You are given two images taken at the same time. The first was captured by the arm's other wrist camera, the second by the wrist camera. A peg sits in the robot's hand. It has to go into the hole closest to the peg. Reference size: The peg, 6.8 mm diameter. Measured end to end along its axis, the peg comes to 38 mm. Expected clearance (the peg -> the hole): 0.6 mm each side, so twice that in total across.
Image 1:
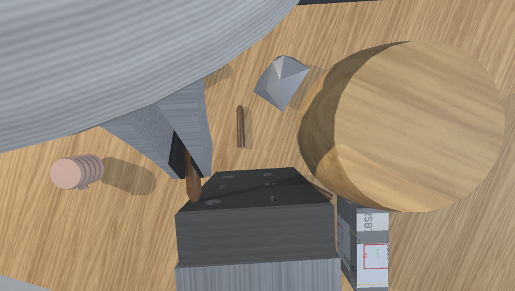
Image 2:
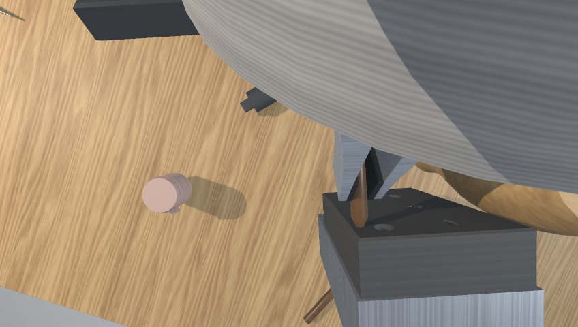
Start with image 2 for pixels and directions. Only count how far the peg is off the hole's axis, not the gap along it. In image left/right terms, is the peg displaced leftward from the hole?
Yes
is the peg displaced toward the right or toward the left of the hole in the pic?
toward the left
